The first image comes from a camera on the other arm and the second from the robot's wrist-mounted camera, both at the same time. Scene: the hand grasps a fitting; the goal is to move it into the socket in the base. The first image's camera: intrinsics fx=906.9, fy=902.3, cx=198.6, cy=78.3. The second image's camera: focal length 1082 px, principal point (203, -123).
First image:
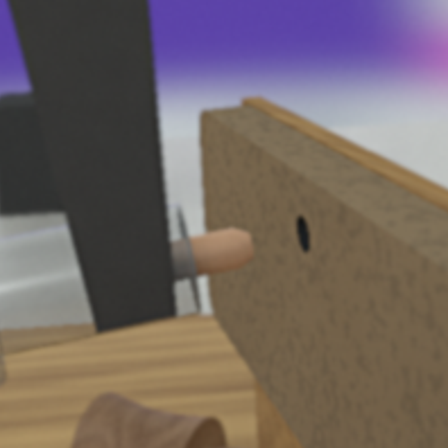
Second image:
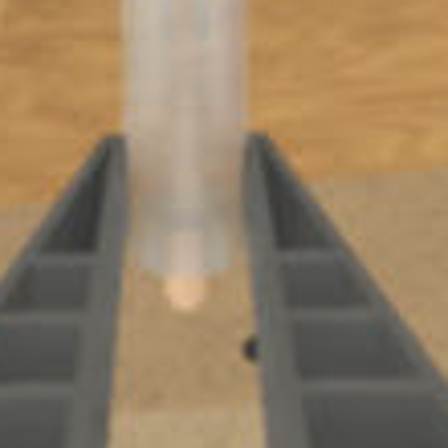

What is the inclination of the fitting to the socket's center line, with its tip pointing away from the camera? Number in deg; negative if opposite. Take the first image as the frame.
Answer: -7
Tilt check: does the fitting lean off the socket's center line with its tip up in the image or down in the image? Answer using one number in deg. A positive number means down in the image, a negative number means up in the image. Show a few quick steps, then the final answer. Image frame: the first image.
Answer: Tip at (250, 245)
20 mm back along its center line: (93, 277)
If it were straight, that would be at (93, 267)
The difference has a component of 10.3 px down in the image
At about 8.29 px/mm, that's 10.3 / 8.29 = 1.2 mm
Its tail end leans asin(1.2 / 20) = 3° that way, so its tip points up in the image
So: -3
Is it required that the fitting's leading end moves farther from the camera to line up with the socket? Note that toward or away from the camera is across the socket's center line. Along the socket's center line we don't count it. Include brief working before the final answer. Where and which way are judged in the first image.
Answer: The first image: tip at (250, 245), socket at (303, 234)
The second image: tip at (186, 302), socket at (262, 348)
Let g be the gap along the axis, d the offset away from the first image's camera, and s the offset downward in the first image
s ≈ 0.5 mm
In the first image it looks 6.8 mm out along the axis: 0.94 g + 0.33 d = 6.8
In the second image it looks -8.6 mm across the axis (right is positive): 0.95 d - 0.32 s = -8.6
Solving: g = 10.4 mm, d = -8.9 mm
So: yes
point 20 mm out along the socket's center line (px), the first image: (162, 254)
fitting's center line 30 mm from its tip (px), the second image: (185, 70)
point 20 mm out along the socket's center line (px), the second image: (248, 215)
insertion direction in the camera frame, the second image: [0.10, 0.94, 0.33]
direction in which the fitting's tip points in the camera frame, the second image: [0.00, 0.97, 0.23]
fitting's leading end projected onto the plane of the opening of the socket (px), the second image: (195, 369)
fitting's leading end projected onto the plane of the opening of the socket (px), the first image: (326, 234)
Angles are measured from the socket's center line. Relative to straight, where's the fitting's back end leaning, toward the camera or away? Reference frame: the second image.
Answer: It's leaning away from the camera.
